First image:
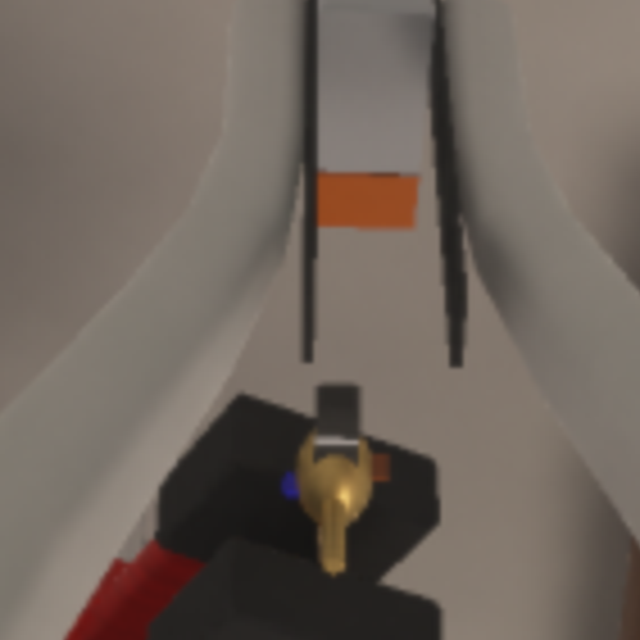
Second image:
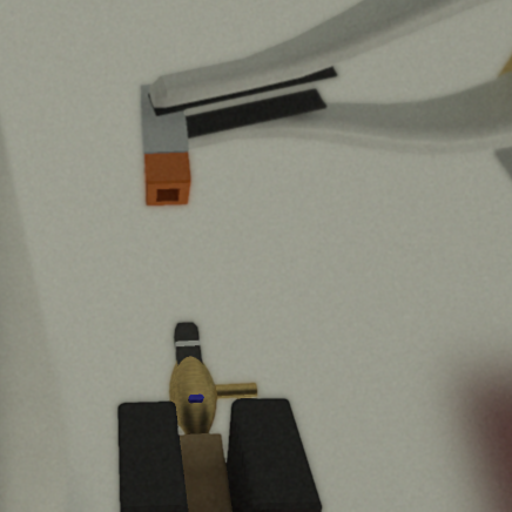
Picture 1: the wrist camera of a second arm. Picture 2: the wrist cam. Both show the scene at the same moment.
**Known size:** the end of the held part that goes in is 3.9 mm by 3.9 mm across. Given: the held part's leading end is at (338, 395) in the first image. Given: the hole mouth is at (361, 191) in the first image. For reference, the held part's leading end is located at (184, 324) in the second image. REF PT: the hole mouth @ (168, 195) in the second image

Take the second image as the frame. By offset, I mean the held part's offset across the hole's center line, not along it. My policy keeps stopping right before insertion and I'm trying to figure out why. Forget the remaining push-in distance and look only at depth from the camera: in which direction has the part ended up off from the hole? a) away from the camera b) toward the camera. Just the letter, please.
b
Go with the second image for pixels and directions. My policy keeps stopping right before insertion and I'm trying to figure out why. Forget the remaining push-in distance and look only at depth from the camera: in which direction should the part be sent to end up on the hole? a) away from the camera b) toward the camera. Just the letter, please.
a
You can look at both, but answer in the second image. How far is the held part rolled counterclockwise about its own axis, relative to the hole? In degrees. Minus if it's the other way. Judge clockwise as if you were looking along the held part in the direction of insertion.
0
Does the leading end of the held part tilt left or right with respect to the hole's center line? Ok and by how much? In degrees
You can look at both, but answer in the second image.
left, 1°
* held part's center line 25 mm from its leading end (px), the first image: (330, 559)
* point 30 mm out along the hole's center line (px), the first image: (345, 416)
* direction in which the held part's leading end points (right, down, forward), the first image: [0.02, -0.76, -0.65]
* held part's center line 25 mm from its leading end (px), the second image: (203, 488)
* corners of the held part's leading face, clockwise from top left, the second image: (177, 321), (193, 320), (192, 327), (176, 327)
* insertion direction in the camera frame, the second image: [-0.02, -0.86, 0.52]
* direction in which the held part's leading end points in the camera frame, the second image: [-0.04, -0.86, 0.51]
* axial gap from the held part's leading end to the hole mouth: 25.7 mm
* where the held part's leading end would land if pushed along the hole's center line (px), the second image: (173, 192)
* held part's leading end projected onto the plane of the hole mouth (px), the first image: (351, 200)
